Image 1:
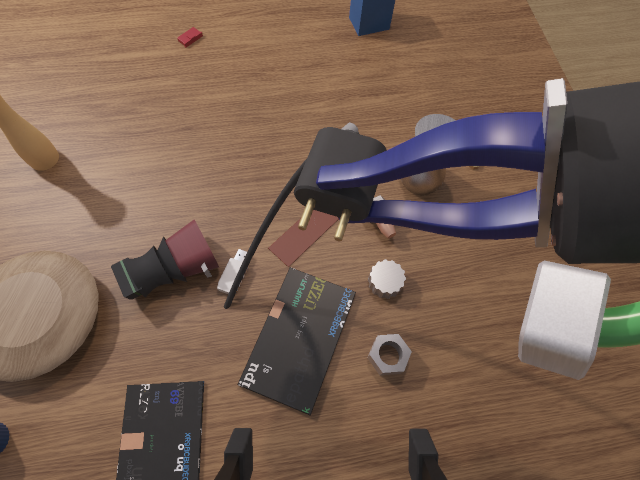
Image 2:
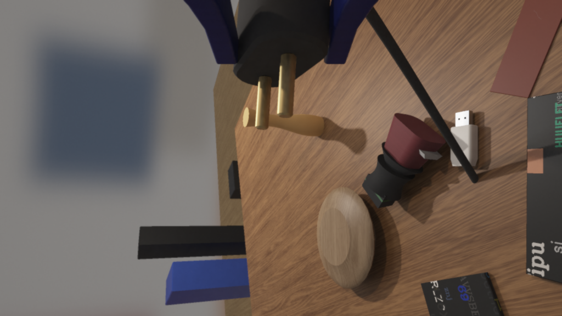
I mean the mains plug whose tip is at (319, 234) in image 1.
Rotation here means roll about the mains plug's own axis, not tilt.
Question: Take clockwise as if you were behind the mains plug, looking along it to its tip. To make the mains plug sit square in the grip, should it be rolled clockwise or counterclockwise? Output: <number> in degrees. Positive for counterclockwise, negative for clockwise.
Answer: -23
